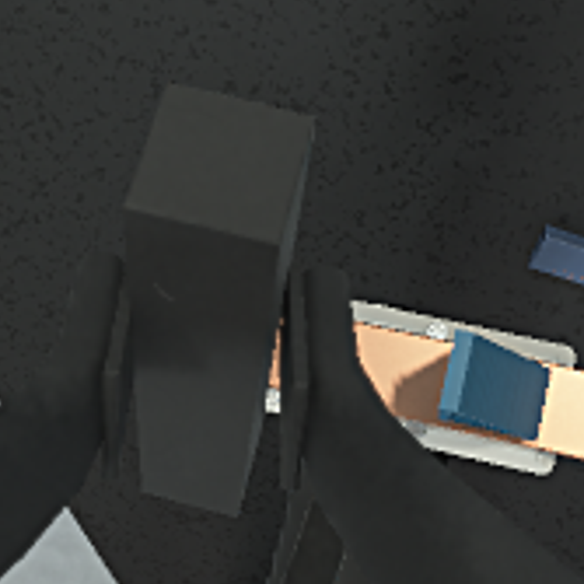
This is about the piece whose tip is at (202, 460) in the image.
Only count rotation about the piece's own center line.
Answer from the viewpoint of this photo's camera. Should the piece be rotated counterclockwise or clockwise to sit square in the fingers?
counterclockwise
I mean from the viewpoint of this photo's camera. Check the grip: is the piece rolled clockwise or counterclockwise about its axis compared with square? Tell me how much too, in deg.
12° clockwise
